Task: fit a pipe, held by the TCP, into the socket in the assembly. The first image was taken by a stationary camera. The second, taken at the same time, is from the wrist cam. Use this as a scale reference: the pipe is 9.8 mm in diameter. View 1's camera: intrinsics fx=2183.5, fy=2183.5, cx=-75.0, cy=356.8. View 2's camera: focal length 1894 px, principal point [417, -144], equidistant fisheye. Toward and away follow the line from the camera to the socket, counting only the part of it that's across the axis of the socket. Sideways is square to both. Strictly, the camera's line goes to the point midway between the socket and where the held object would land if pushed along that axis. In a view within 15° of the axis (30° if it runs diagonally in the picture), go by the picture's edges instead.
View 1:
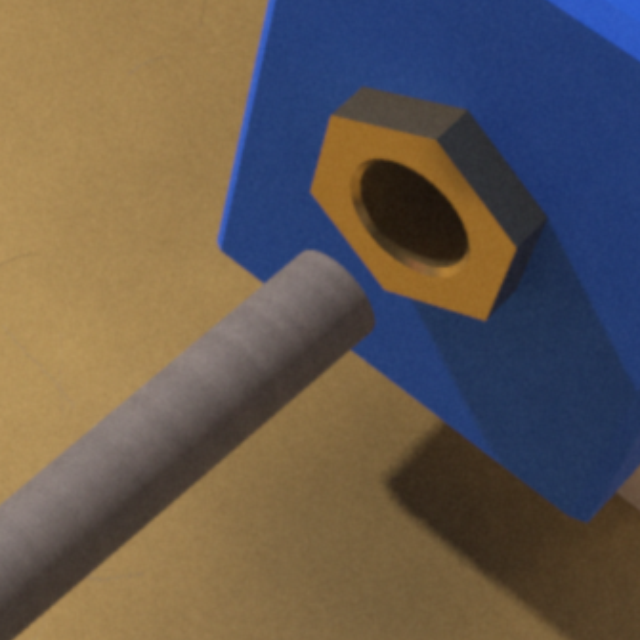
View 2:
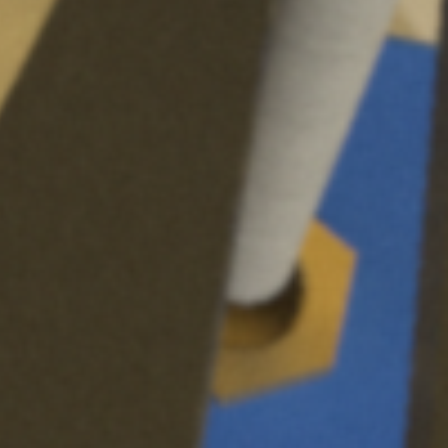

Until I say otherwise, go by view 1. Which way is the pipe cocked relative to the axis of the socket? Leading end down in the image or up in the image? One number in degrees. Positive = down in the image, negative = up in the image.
3.1
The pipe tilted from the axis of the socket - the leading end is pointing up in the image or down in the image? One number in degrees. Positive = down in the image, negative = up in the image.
3.1
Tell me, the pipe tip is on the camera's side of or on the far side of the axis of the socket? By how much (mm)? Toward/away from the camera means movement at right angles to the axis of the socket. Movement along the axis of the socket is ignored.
0 mm
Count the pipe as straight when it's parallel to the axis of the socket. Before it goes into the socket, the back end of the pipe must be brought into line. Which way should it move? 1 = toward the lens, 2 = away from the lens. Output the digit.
1
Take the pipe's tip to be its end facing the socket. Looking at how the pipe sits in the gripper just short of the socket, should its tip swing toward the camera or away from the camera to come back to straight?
Its tip should swing 5.6° away from the camera.
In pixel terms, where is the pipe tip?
[335, 292]
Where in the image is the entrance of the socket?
[408, 218]
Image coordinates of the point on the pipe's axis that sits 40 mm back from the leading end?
[17, 562]
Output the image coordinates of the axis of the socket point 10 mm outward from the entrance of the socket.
[342, 281]
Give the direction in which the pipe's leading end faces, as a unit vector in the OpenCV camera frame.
[0.75, -0.60, 0.27]
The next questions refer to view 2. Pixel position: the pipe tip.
[244, 256]
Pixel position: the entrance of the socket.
[245, 287]
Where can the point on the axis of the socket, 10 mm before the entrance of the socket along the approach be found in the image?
[246, 260]
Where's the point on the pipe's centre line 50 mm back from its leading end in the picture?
[318, 31]
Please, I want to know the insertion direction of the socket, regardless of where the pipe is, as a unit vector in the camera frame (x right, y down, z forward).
[-0.10, 0.48, 0.87]
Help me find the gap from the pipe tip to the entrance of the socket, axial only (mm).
11 mm
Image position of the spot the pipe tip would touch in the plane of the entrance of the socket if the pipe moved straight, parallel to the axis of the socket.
[242, 287]
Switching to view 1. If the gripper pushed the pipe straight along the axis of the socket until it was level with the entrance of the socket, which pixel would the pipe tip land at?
[411, 220]
